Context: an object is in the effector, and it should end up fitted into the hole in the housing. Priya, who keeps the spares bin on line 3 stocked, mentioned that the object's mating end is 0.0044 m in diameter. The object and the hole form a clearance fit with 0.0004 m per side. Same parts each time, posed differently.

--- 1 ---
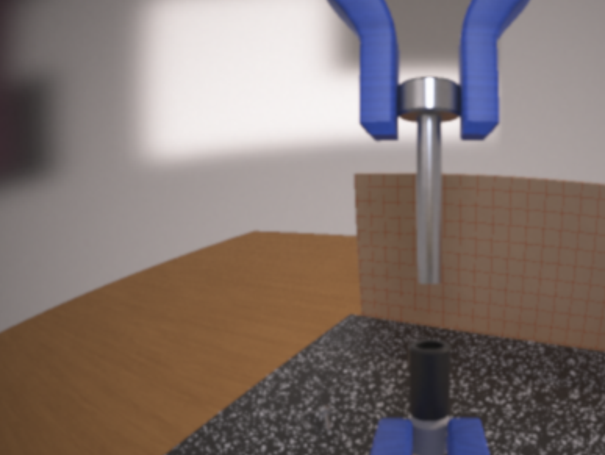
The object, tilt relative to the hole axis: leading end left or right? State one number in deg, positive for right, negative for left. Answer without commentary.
0

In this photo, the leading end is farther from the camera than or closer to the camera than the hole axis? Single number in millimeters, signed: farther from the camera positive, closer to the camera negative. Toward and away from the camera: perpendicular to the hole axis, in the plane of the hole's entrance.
0.0

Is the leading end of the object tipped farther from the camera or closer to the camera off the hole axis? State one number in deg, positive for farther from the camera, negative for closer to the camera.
0

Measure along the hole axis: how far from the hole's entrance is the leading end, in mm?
11.8 mm

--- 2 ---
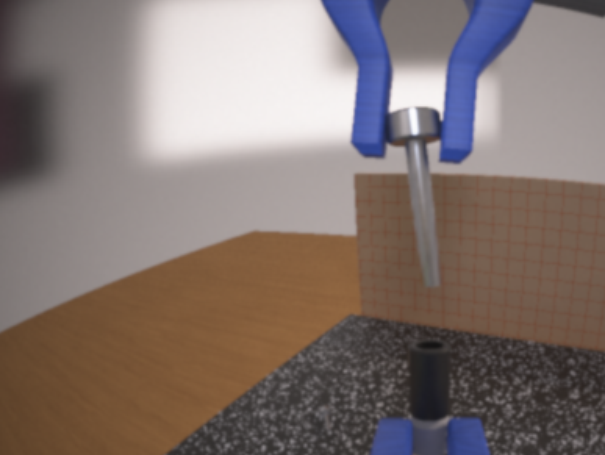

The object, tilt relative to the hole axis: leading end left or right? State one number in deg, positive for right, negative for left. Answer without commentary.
6

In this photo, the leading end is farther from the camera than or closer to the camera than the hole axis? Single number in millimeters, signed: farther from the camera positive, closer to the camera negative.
10.6

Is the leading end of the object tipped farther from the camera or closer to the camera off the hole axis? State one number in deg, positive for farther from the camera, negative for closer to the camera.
0

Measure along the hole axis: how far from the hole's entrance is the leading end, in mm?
9.4 mm

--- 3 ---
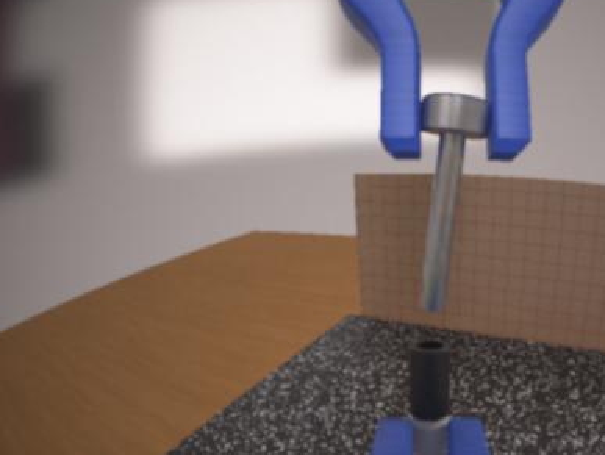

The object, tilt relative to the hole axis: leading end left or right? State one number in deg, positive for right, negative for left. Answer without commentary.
-7

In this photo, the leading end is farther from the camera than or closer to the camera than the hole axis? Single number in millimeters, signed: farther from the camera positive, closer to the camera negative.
-3.0

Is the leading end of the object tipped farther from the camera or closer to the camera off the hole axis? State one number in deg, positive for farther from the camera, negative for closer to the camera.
5

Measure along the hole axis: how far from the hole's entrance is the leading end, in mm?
7.8 mm
